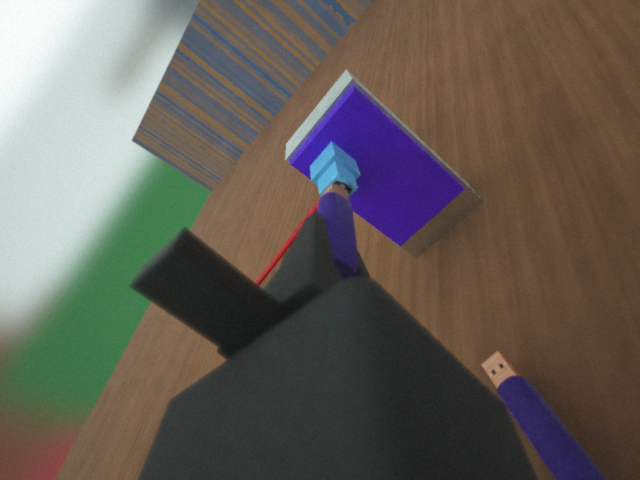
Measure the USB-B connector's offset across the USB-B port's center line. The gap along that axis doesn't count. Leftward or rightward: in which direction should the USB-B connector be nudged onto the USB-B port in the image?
Rightward
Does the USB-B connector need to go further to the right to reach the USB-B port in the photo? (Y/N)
Y
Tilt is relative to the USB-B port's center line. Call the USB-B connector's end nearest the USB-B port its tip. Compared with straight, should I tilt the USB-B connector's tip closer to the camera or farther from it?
Closer to the camera.
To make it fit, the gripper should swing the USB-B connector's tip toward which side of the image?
Left
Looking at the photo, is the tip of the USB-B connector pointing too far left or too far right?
It's pointing too far right.
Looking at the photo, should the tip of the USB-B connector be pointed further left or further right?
It should be pointed further left.
